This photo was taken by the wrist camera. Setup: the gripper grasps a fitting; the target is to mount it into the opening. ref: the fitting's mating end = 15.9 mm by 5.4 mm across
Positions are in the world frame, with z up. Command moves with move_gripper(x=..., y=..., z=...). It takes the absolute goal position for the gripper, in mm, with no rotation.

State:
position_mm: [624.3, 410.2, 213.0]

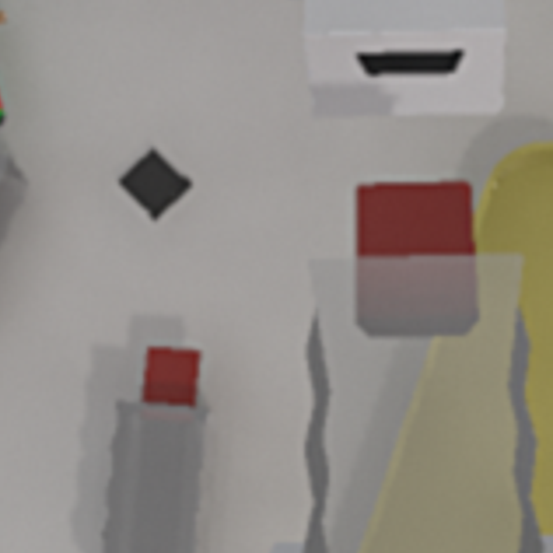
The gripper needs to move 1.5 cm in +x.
move_gripper(x=639.3, y=410.2, z=213.0)
